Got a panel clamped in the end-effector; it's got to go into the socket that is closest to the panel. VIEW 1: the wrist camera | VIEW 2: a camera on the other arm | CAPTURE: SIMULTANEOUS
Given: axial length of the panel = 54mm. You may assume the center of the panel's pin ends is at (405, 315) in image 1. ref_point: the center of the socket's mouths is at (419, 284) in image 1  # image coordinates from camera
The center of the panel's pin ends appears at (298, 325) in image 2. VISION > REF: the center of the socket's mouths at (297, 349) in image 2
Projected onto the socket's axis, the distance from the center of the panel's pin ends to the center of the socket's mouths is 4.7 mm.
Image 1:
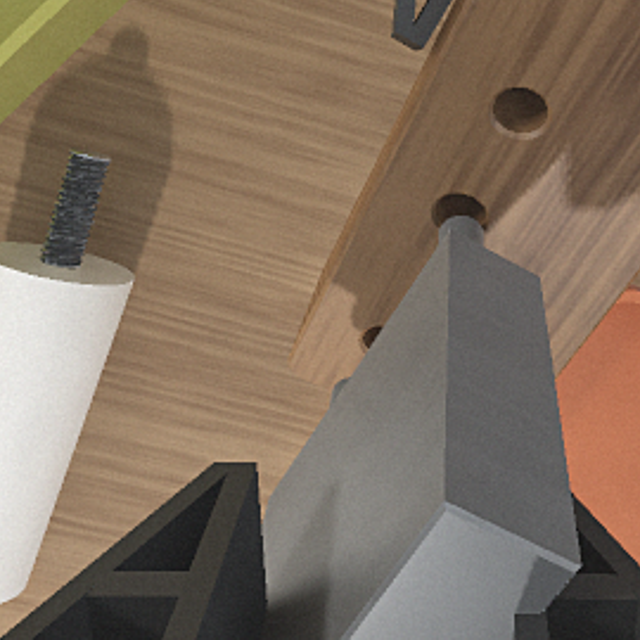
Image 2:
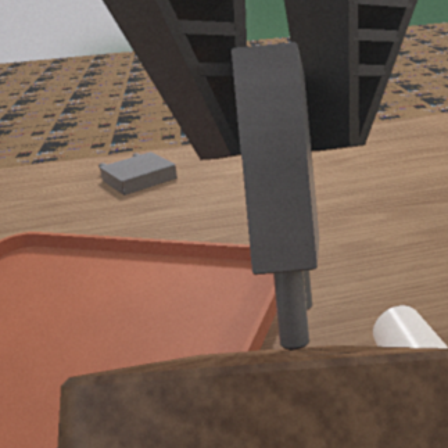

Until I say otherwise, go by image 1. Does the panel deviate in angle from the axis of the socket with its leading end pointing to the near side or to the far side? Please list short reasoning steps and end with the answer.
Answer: If it were straight, the panel would be seen about 49° from end-on
It's seen about 33° from end-on
Its tail end leans 49 - 33 = 16° to the near side, so its leading end points to the far side
Final answer: Far side
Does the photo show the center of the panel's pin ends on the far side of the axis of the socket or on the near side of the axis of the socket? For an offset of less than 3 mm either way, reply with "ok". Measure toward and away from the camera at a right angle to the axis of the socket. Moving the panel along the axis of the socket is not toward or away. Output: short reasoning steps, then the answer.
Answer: Image 1: leading end at (405, 315), socket at (419, 284)
Image 2: leading end at (298, 325), socket at (297, 349)
Let g be the gap along the axis, d the offset away from image 1's camera, and s the offset to the right in image 1
s ≈ -0.7 mm
In image 1 it looks 4.2 mm out along the axis: 0.73 g + 0.68 d = 4.2
In image 2 it looks 4.7 mm out along the axis: 1.0 g + 0.01 d = 4.7
Solving: g = 4.7 mm, d = 1.1 mm
Final answer: ok
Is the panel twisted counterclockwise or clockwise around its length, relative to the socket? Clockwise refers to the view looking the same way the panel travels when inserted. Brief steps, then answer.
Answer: Across its leading end, its midline runs from (387, 305) to (424, 324)
Matched to the socket, that would run from (386, 307) to (425, 322)
So it's rolled about 7° clockwise
Final answer: Clockwise
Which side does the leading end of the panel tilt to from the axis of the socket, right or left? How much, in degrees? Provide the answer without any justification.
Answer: Left, 6°
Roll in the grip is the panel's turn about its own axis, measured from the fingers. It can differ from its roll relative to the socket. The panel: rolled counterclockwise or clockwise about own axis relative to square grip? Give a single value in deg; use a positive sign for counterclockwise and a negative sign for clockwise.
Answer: -31
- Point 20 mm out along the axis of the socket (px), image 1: (384, 410)
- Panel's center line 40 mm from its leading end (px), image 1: (381, 569)
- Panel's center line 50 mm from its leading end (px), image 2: (276, 86)
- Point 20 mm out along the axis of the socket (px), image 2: (292, 251)
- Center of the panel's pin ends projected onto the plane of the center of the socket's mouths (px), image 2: (299, 348)
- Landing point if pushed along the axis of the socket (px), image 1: (413, 288)
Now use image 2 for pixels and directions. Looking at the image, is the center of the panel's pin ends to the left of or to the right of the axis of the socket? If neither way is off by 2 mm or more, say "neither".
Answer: neither
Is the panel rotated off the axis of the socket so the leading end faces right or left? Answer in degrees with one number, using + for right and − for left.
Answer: +2
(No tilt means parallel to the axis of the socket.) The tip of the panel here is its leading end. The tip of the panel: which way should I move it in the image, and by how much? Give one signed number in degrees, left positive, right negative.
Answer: 2°
